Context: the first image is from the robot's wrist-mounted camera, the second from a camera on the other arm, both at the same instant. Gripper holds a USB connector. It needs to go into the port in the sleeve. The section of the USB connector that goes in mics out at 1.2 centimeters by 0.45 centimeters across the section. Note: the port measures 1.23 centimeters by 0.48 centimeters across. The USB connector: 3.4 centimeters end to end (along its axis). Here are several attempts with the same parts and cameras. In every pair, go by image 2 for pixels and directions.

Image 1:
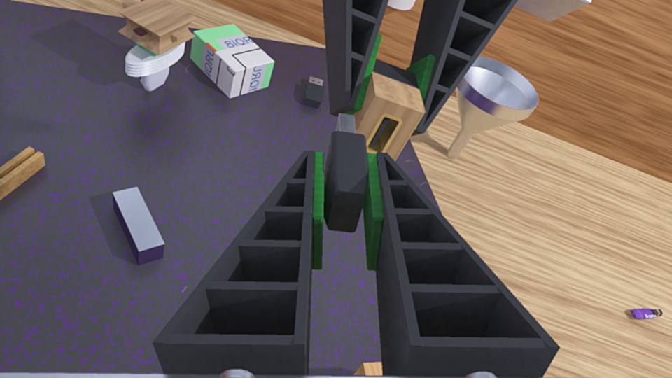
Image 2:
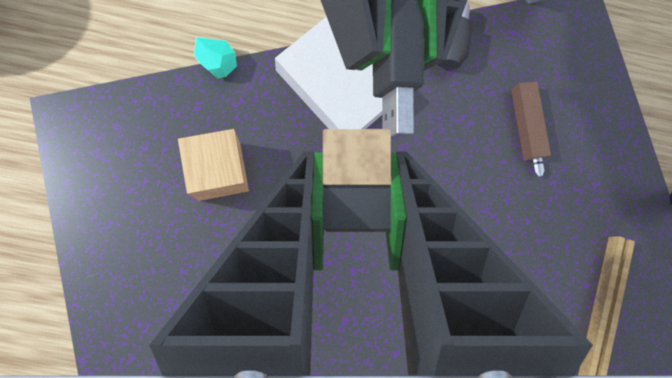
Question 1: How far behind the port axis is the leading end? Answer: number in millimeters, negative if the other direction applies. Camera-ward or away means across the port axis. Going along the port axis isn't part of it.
3.8

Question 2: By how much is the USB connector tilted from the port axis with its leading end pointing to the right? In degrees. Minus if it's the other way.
0.0

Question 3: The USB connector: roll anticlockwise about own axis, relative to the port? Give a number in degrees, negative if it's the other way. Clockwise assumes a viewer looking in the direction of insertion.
12.5

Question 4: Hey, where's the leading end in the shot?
(397, 137)

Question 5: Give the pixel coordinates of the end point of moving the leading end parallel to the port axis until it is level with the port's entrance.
(397, 137)

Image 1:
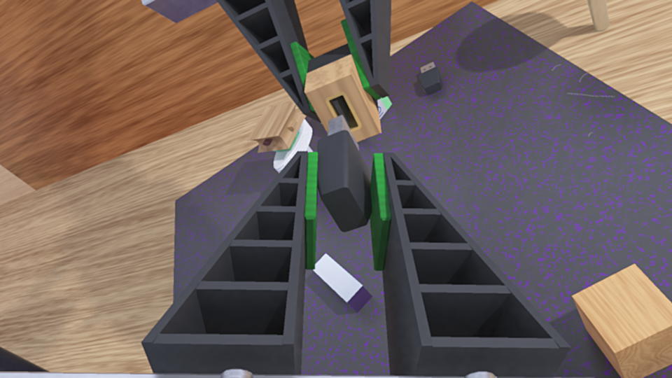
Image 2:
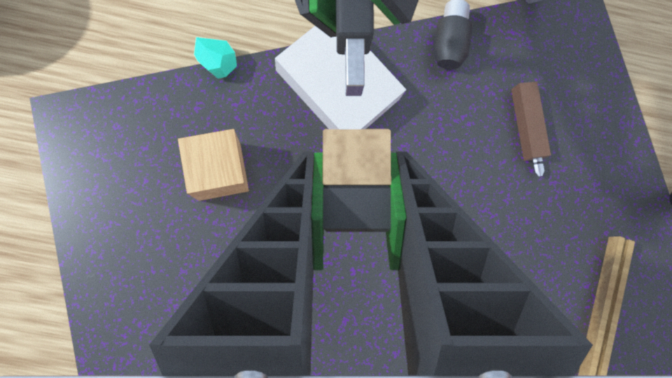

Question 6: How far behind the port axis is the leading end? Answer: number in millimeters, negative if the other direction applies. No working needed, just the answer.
-0.1

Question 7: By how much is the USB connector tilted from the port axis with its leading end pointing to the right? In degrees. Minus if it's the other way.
0.2

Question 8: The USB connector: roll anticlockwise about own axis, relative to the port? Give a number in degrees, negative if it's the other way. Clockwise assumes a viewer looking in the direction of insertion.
0.0

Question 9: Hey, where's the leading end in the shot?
(354, 91)

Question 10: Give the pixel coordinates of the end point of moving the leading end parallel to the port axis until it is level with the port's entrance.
(354, 136)

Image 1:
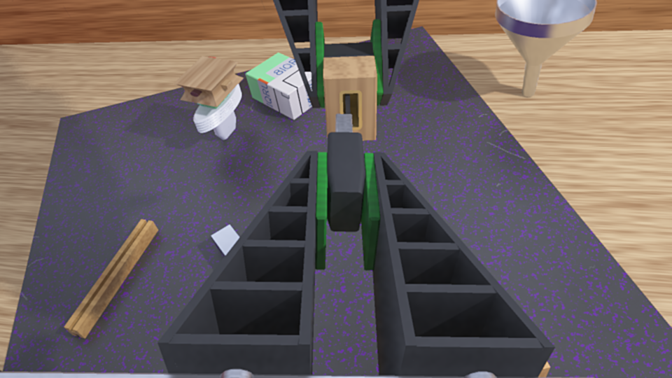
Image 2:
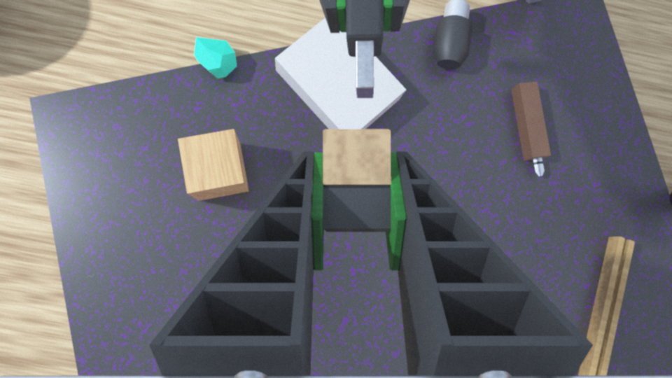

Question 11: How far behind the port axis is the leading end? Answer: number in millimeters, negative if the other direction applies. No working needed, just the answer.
0.0

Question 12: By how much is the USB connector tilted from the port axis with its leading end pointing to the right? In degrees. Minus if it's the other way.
0.0

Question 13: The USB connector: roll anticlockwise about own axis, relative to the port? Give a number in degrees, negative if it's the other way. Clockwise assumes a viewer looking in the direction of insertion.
-4.0

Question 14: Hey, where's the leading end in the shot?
(364, 93)

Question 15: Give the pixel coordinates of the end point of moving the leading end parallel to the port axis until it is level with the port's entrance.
(365, 136)

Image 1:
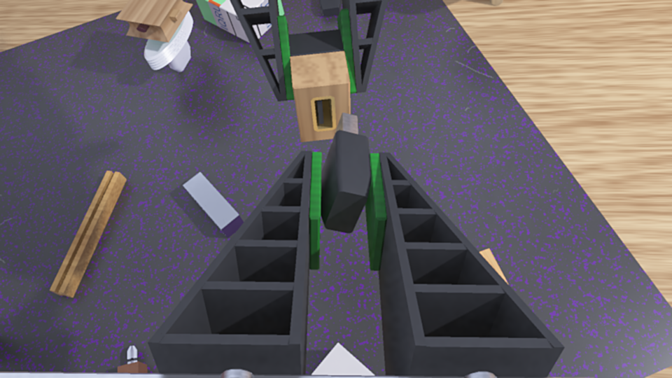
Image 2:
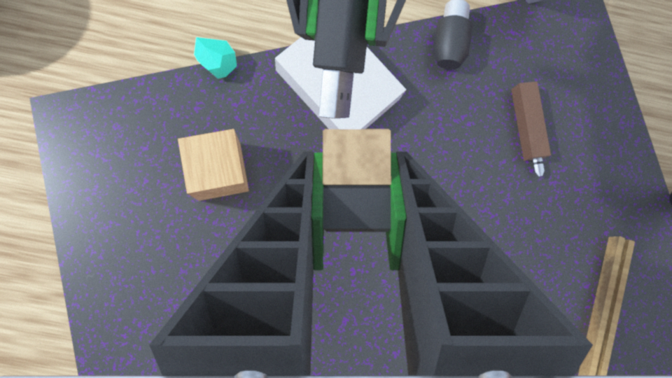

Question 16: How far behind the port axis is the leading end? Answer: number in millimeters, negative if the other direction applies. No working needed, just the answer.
1.9

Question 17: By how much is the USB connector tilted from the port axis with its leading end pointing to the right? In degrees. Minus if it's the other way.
-5.9

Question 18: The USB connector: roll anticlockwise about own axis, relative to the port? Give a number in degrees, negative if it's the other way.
-19.3

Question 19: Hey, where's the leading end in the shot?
(334, 117)

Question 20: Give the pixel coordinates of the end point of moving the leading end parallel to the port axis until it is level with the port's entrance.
(334, 137)

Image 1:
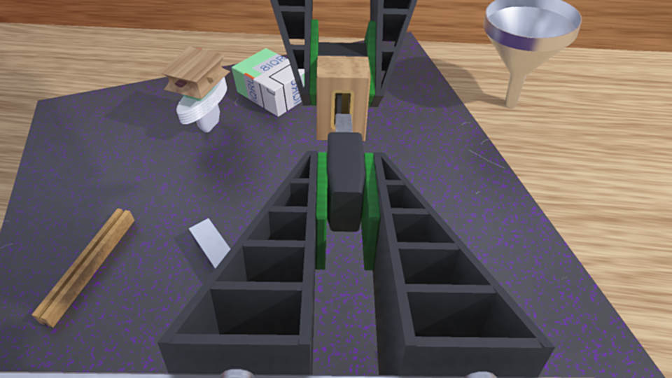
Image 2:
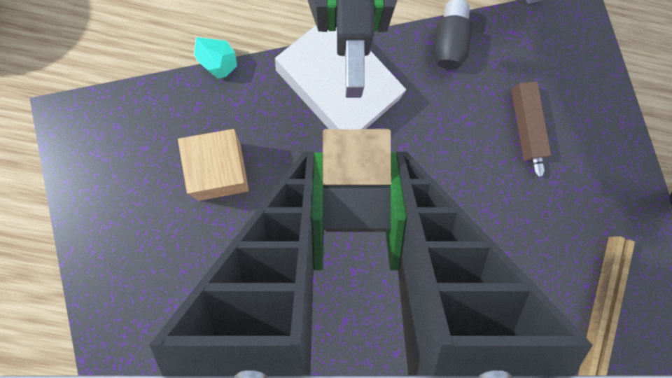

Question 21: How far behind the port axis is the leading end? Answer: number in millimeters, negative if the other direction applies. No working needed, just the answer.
0.0

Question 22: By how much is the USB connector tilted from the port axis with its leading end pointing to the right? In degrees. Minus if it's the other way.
0.0

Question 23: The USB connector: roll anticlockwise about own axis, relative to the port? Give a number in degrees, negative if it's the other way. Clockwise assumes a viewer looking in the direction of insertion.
0.0

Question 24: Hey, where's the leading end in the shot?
(354, 92)

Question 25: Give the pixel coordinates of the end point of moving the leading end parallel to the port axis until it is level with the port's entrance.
(354, 136)
